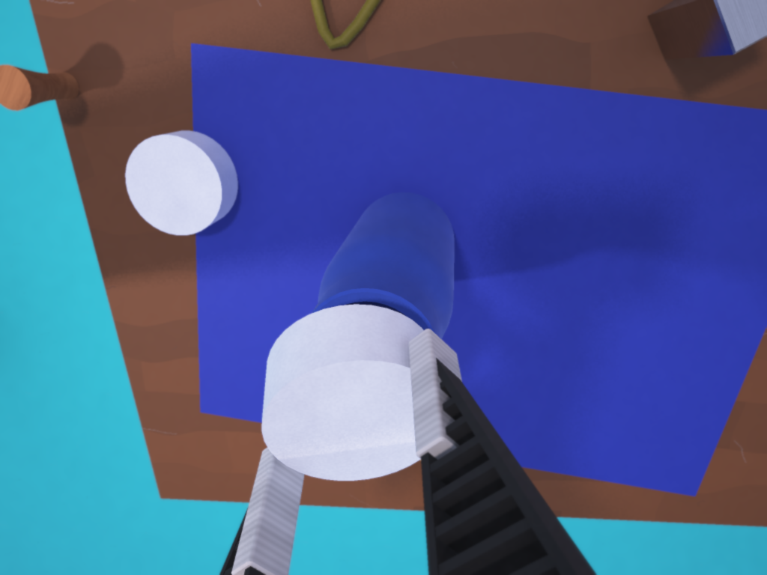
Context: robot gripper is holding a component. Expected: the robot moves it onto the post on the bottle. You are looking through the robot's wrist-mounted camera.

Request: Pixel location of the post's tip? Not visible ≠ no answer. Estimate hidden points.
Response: (368, 354)
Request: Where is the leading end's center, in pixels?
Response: (352, 368)
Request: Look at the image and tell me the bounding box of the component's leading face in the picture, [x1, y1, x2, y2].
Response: [266, 303, 434, 422]
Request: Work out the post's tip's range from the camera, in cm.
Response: 16.1 cm
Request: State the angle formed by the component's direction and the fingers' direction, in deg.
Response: 10
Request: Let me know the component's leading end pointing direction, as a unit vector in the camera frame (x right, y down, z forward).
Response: [-0.11, -0.61, 0.79]
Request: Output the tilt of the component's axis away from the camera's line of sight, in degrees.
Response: 46
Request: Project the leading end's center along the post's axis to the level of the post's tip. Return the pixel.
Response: (358, 351)
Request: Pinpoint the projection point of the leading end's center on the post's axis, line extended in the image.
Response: (363, 371)
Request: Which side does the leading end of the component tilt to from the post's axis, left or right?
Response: Left
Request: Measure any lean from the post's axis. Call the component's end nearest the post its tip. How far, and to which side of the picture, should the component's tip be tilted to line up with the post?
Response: 17° to the right
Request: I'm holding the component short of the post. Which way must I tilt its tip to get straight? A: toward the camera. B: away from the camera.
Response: B
